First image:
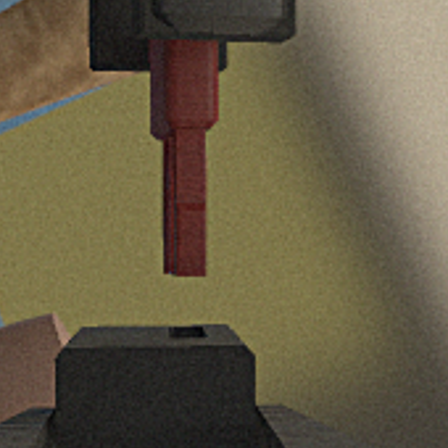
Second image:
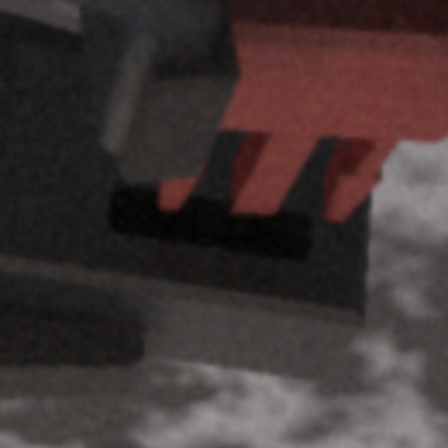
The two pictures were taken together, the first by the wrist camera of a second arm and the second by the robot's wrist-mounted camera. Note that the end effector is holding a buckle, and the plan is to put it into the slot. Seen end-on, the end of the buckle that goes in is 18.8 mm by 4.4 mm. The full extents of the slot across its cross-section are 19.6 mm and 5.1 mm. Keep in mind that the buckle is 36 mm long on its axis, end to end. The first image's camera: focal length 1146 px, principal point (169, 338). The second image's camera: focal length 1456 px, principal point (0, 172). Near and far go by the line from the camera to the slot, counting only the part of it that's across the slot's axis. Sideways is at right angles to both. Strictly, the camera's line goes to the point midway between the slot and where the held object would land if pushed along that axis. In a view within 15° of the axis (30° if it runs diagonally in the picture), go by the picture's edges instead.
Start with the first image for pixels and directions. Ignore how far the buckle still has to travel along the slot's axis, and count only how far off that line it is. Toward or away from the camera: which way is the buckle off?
Away from the camera
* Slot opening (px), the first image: (187, 332)
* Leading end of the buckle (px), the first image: (184, 274)
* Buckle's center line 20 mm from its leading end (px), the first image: (182, 133)
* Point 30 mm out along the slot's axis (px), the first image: (185, 118)
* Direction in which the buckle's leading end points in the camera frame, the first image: [0.01, 1.00, 0.09]
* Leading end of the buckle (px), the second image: (251, 191)
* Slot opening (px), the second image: (210, 222)
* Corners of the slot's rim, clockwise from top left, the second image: (112, 183), (313, 214), (310, 263), (106, 232)
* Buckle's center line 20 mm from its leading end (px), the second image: (302, 95)
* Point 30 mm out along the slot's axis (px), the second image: (278, 83)
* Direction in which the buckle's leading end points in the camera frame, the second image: [-0.04, 0.39, 0.92]
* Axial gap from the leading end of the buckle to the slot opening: 8.1 mm
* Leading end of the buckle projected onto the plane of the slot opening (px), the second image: (234, 223)
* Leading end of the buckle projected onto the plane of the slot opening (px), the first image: (185, 331)
